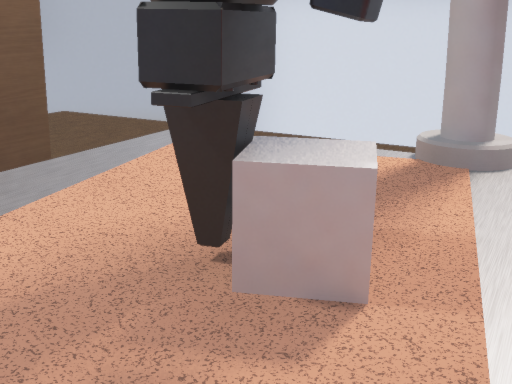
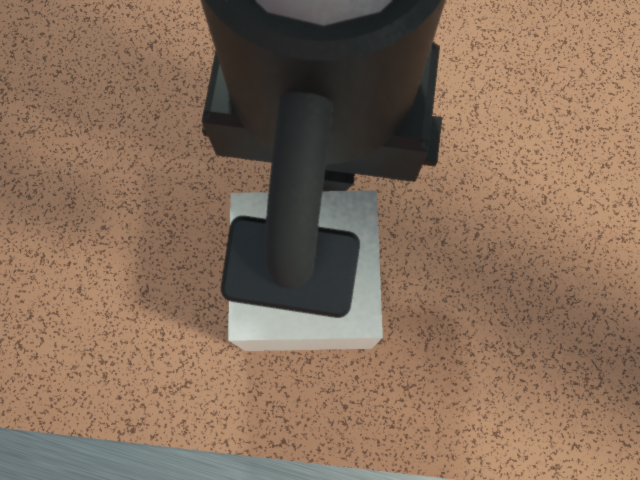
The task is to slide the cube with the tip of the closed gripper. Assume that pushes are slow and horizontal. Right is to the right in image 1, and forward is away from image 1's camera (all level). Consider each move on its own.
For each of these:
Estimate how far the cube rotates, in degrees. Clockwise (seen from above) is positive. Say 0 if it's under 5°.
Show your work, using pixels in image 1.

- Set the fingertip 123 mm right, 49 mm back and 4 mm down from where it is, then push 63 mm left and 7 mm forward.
Center of mass: (307, 212)
Path: (481, 293) to (337, 284)
Looking along the push, its line passes 24 mm left of the center of mass.
Pushing on the left turns it clockwise.
Answer: 24

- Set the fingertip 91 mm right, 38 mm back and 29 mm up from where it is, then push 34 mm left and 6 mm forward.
Center of mass: (307, 212)
Path: (410, 214) to (334, 209)
Looking along the push, its line passes 14 mm left of the center of mass.
Pushing on the left turns it clockwise.
Answer: 16

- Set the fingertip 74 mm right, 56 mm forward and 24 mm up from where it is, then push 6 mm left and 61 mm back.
Center of mass: (307, 212)
Path: (344, 175) to (349, 204)
Looking along the push, its line passes 21 mm left of the center of mass.
Pushing on the left turns it clockwise.
Answer: 20

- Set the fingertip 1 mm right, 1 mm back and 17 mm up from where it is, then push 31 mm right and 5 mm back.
Center of mass: (307, 212)
Path: (214, 212) to (275, 215)
Looking along the push, its line passes 8 mm left of the center of mass.
Pushing on the left turns it clockwise.
Answer: 9

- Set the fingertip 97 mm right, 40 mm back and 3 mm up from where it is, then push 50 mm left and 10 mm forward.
Center of mass: (307, 212)
Path: (419, 270) to (308, 260)
Looking along the push, its line passes 13 mm left of the center of mass.
Pushing on the left turns it clockwise.
Answer: 19
